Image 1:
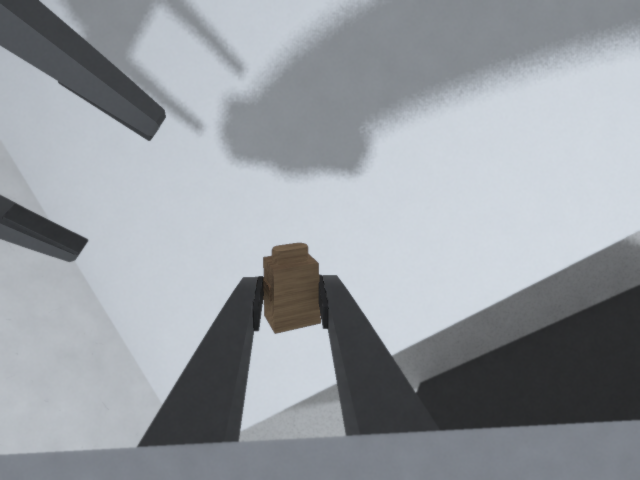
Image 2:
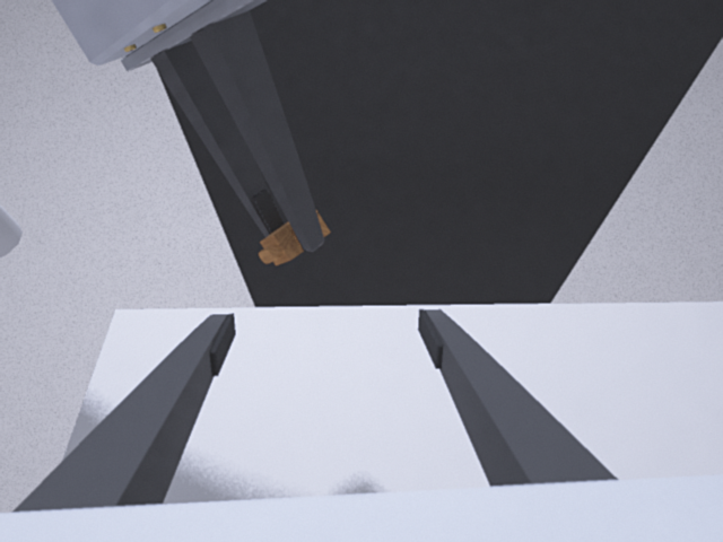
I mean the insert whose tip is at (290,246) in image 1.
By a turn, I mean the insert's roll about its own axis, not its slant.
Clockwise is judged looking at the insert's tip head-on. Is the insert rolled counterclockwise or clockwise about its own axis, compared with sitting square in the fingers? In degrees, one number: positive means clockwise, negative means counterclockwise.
-19
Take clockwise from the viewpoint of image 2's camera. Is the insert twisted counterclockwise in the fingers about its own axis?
yes
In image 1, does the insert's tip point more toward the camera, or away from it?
toward
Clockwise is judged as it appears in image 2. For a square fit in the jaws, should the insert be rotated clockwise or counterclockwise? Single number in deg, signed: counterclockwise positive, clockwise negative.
-19
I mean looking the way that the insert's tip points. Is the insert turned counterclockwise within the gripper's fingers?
no
